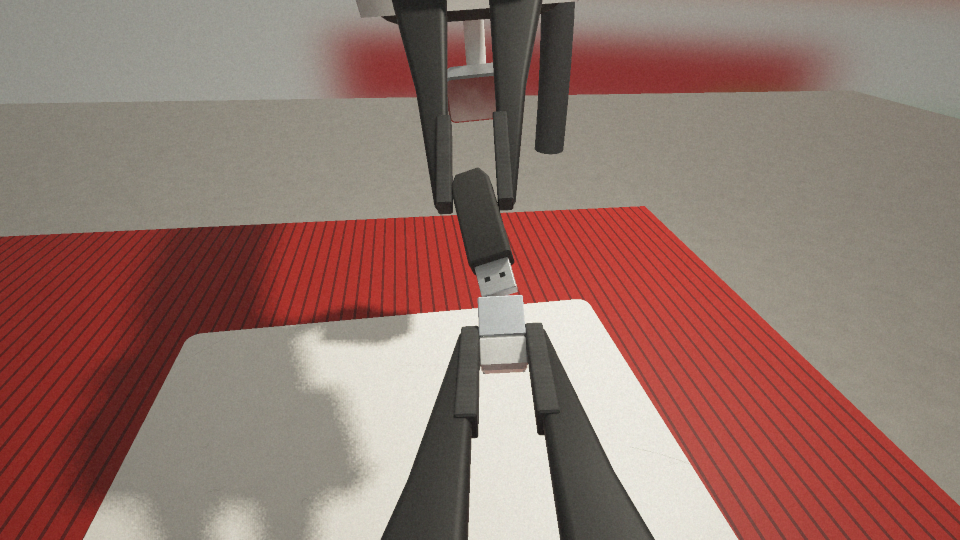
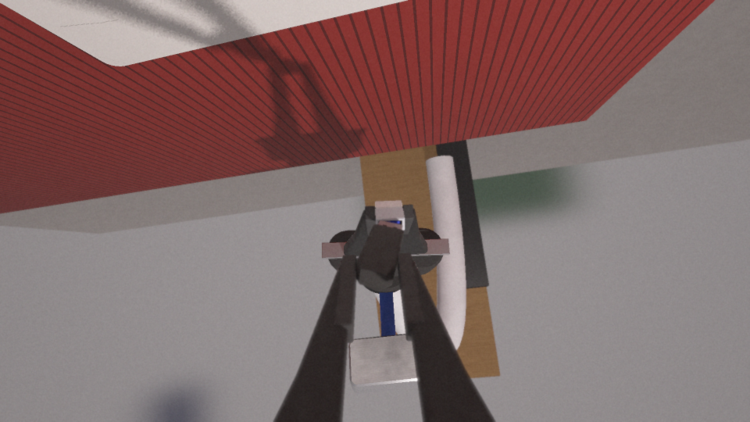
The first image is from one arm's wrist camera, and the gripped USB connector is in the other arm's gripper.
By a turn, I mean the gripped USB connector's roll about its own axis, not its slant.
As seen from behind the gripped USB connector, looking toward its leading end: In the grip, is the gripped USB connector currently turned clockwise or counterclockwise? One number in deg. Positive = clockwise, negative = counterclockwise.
11
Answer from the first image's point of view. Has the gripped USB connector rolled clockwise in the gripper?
no
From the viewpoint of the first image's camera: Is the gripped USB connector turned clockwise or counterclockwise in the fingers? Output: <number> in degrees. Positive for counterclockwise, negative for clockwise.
11
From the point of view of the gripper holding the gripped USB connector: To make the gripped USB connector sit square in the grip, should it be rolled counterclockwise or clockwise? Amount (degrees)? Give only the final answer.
counterclockwise, 11°
